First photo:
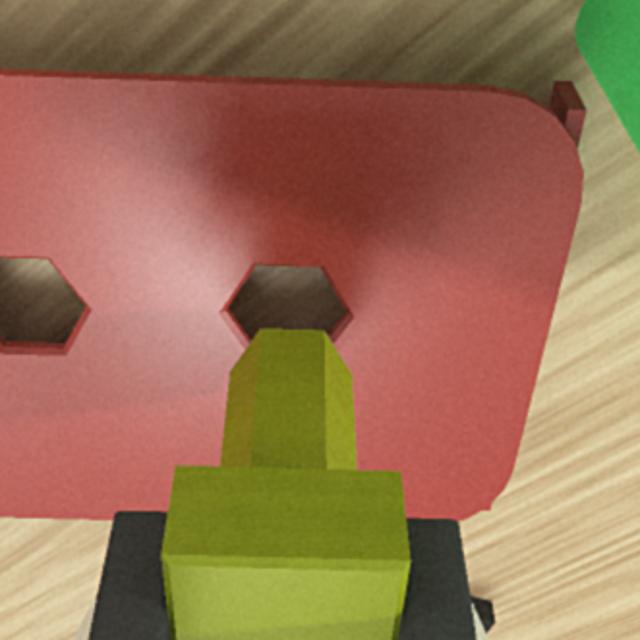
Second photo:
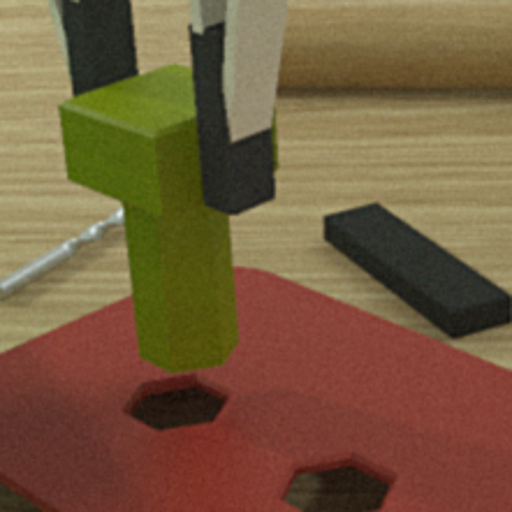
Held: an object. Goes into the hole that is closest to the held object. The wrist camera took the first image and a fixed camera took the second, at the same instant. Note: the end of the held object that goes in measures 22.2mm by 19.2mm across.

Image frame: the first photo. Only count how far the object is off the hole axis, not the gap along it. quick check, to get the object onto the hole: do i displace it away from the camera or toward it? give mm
toward the camera, 5 mm
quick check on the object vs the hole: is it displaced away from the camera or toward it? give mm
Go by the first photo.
away from the camera, 5 mm
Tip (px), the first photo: (291, 373)
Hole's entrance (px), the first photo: (286, 315)
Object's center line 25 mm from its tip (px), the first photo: (288, 468)
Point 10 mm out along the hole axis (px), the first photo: (285, 347)
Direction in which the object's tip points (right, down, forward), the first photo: [0.01, -0.68, 0.73]
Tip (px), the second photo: (189, 349)
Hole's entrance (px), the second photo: (177, 401)
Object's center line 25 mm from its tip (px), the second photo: (179, 245)
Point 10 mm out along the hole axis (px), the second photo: (173, 361)
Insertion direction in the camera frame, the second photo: [0.08, 0.90, 0.43]
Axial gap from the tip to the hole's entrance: 10 mm
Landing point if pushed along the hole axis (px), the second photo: (193, 390)
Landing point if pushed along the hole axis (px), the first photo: (292, 339)
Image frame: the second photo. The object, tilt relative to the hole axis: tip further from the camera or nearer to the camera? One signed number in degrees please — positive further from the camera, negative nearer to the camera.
0.0
